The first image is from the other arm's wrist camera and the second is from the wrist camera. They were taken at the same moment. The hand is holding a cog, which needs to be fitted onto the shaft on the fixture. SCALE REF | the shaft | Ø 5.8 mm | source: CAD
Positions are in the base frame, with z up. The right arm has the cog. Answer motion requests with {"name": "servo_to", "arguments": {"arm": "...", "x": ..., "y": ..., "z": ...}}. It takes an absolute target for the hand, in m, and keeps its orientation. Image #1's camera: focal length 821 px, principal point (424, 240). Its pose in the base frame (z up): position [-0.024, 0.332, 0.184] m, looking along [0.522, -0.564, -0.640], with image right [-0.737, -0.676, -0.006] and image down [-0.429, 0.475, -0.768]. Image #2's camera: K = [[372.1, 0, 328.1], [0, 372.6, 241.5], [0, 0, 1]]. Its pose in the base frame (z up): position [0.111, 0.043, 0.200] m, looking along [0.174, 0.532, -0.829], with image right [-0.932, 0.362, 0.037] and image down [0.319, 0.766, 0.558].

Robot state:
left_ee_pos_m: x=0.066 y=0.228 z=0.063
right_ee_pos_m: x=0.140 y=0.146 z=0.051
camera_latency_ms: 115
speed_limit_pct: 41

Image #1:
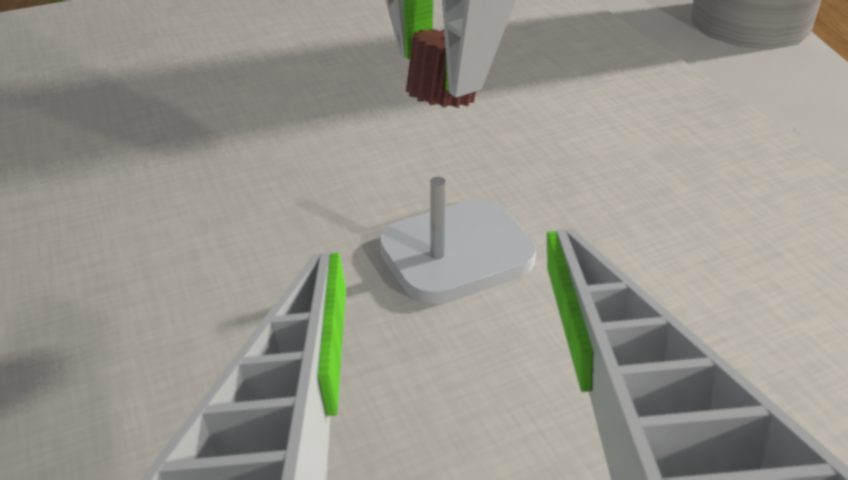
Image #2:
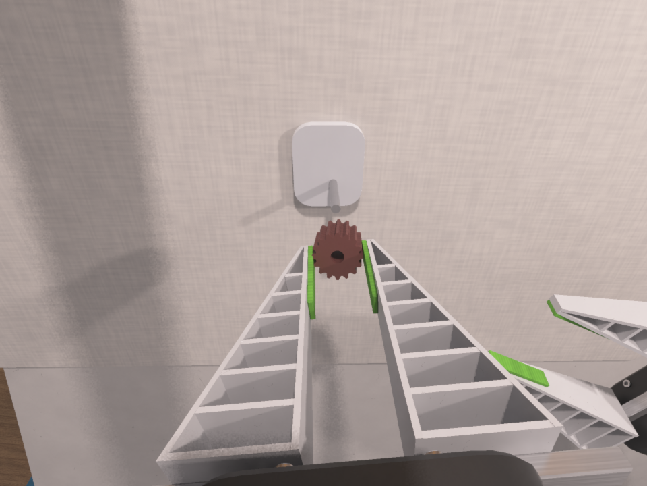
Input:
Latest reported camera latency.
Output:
115 ms
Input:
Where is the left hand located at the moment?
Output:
x=0.066 y=0.228 z=0.063
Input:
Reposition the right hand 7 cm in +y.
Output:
{"name": "servo_to", "arguments": {"arm": "right", "x": 0.140, "y": 0.216, "z": 0.051}}
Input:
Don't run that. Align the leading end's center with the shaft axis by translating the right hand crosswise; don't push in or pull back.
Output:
{"name": "servo_to", "arguments": {"arm": "right", "x": 0.140, "y": 0.147, "z": 0.051}}
